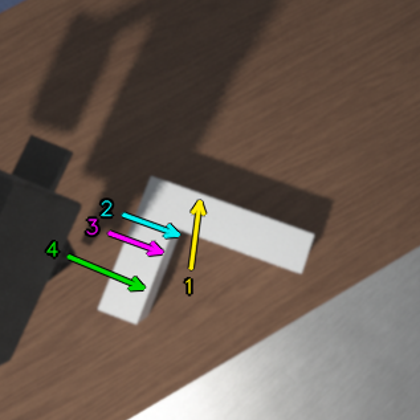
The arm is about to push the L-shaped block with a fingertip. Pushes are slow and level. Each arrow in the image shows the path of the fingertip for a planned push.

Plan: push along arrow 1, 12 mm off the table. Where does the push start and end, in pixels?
From [191, 268] to [199, 202]

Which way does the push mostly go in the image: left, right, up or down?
up

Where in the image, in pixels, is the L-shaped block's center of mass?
[195, 240]

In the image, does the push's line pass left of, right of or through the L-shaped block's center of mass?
Through it

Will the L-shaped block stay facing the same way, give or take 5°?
Yes
